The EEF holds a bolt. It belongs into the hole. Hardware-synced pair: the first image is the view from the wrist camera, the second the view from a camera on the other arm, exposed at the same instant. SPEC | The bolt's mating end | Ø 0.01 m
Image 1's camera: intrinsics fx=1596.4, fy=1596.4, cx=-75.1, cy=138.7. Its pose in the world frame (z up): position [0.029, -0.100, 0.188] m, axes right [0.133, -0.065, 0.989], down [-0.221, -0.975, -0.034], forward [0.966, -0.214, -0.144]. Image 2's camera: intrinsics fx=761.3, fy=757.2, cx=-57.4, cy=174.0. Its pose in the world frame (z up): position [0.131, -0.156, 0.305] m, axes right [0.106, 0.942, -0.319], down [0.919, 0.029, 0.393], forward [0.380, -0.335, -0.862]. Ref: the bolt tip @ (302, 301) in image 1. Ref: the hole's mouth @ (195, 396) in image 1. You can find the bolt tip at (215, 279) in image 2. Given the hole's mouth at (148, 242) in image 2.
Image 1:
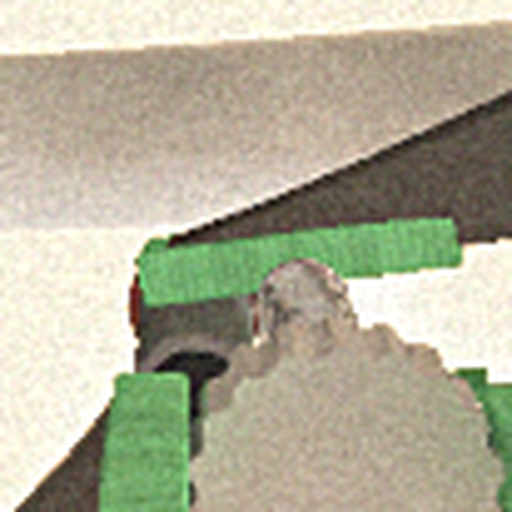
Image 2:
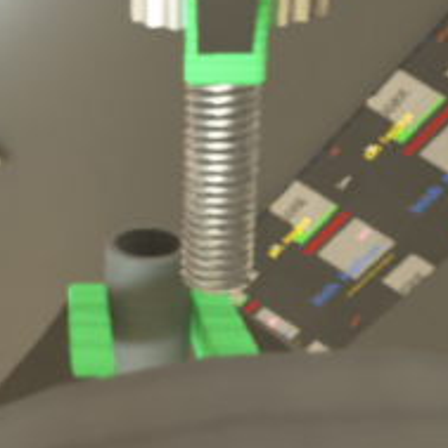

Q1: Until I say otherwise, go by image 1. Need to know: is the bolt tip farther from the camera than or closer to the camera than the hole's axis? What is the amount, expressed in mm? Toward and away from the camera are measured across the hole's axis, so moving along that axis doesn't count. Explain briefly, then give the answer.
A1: Image 1: leading end at (302, 301), hole at (195, 396)
Image 2: leading end at (215, 279), hole at (148, 242)
Let g be the gap along the axis, d the offset away from image 1's camera, and s the offset to the right in image 1
s ≈ 12.1 mm
In image 1 it looks -10.1 mm out along the axis: 0.37 g + 0.92 d - 0.09 s = -10.1
In image 2 it looks -5.3 mm out along the axis: 0.89 g + 0.01 d - 0.45 s = -5.3
Solving: g = 0.3 mm, d = -9.9 mm
Answer: 9.9 mm closer
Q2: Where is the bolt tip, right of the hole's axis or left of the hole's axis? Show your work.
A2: Leading end at (302, 301), hole at (195, 396)
Gap along the axis ≈ 0.2 mm
Pushed straight in, it lands at (302, 301)
Its miss has a component of 115.1 px right
Scale that way ≈ 9.53 px/mm
Offset = 115.1 / 9.53 = 12.1 mm
Answer: right
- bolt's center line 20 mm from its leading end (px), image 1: (317, 369)
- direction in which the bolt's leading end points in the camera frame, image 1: [0.16, -0.22, 0.96]
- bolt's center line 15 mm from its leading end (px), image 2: (219, 186)
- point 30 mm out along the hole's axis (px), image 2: (147, 64)
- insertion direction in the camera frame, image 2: [0.10, 0.93, 0.35]
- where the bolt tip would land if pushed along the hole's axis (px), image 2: (215, 280)
